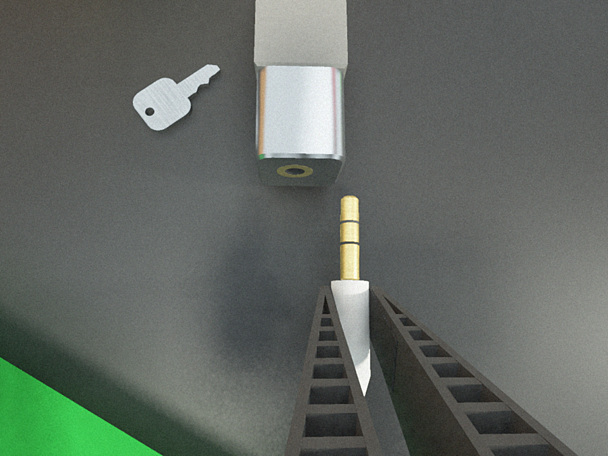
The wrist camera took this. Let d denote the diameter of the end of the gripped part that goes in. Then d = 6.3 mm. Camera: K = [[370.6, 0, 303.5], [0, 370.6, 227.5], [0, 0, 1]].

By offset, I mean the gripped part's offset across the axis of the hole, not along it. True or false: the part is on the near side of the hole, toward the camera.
False

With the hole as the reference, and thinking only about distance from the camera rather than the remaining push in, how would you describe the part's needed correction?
Closer to the camera

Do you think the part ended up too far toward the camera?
No

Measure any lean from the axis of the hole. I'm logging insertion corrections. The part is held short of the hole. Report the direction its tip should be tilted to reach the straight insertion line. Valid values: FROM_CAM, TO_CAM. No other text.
TO_CAM

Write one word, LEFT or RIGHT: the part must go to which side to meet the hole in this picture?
LEFT

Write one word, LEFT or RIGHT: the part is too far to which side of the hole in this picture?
RIGHT

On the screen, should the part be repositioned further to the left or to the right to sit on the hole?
It should be repositioned further to the left.
